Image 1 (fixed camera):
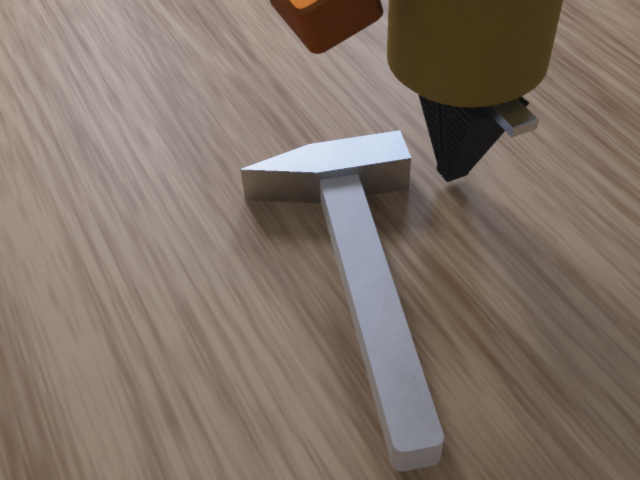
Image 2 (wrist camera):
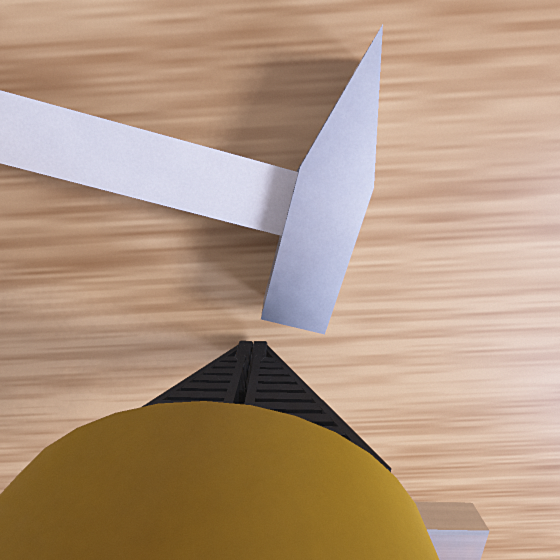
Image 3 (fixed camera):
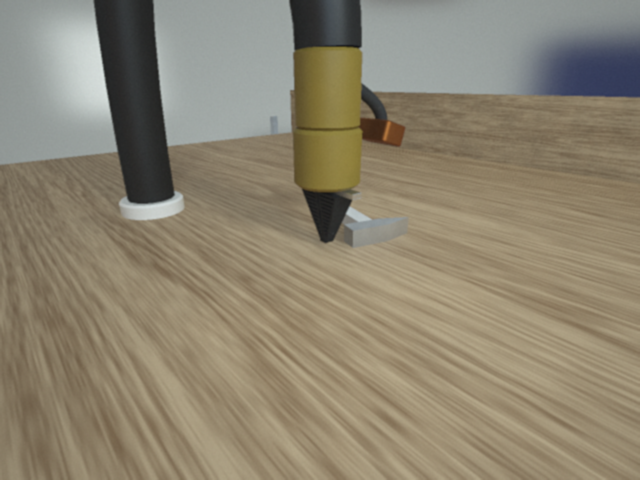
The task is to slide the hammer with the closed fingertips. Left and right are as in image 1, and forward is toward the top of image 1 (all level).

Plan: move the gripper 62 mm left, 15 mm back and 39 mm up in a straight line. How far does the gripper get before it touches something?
About 18 mm
